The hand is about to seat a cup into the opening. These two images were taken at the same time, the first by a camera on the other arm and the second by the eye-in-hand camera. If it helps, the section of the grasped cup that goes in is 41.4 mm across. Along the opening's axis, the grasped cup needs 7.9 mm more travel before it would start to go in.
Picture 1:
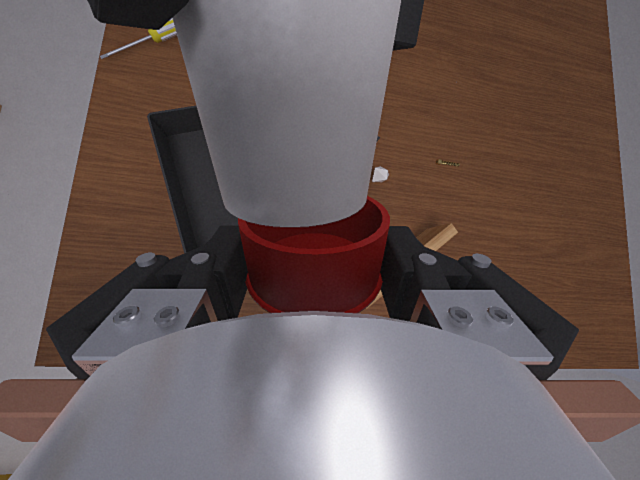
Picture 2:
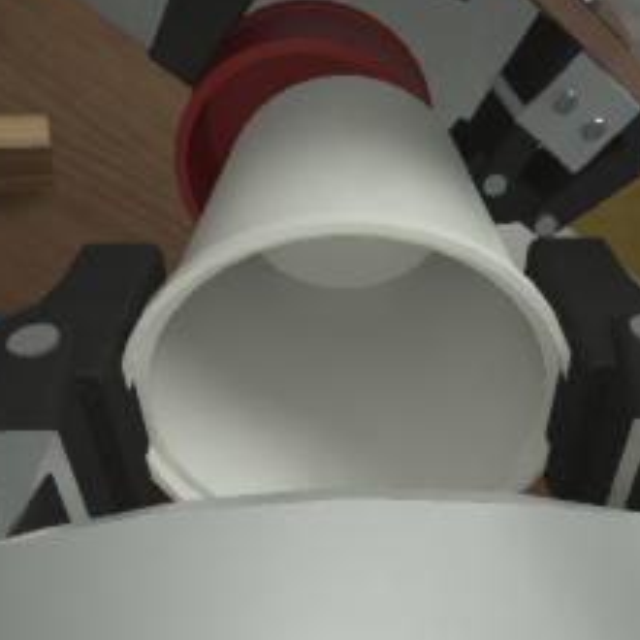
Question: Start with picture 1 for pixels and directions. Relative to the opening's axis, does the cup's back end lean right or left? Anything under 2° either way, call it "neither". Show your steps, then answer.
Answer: Leading end at [296, 193]
30 mm back along its center line: [290, 68]
If it were straight, that would be at [290, 68]
The difference has a component of 0.0 px left
At about 4.39 px/mm, that's 0.0 / 4.39 = 0.0 mm
Its back end leans asin(0.0 / 30) = 0° that way
So: neither

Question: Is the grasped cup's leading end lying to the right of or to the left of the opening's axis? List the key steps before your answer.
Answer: Leading end at [296, 193], opening at [314, 210]
Gap along the axis ≈ 7.9 mm
Pushed straight in, it lands at [297, 216]
Its miss has a component of 16.8 px left
Scale that way ≈ 3.07 px/mm
Offset = 16.8 / 3.07 = 5.5 mm
So: Left

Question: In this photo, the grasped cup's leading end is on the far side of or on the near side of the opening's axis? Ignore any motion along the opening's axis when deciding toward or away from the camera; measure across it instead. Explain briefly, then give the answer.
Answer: Picture 1: leading end at [296, 193], opening at [314, 210]
Picture 2: leading end at [345, 193], opening at [308, 175]
Let g be the gap along the axis, d the offset away from picture 1's camera, and s the offset to the right in picture 1
s ≈ -5.5 mm
In picture 1 it looks 5.3 mm out along the axis: 0.9 g + 0.43 d + 0.02 s = 5.3
In picture 2 it looks 2.4 mm out along the axis: 0.42 g + 0.79 d - 0.45 s = 2.4
Solving: g = 8.1 mm, d = -4.4 mm
So: Near side
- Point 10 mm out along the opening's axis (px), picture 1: [314, 181]
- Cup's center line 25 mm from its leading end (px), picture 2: [346, 269]
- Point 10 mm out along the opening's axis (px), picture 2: [305, 199]
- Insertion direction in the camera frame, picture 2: [-0.03, -0.57, 0.82]
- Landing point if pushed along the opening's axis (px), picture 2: [345, 174]
